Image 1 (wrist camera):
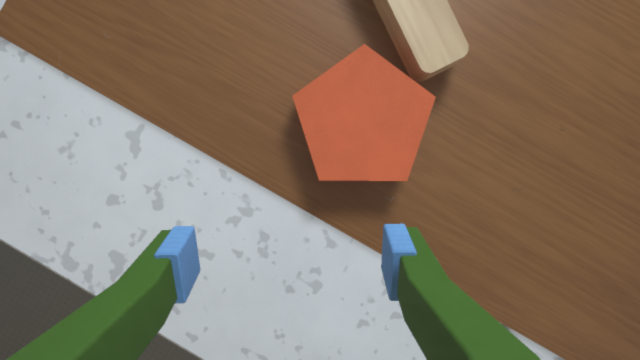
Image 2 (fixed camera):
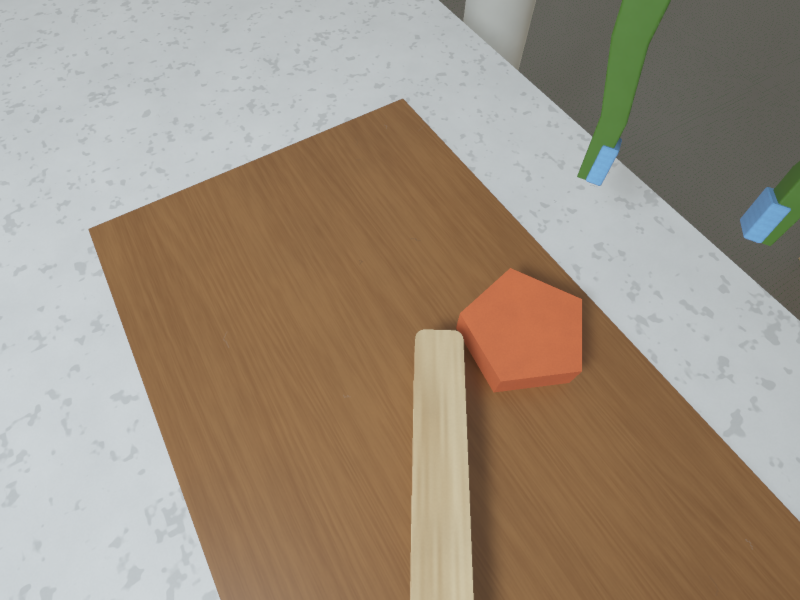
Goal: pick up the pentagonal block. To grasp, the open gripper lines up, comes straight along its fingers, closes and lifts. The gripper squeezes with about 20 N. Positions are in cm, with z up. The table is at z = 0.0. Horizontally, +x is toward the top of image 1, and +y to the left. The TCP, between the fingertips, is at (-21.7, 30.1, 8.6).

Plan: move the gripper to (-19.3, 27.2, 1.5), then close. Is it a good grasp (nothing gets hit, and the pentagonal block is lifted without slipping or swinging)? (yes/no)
yes
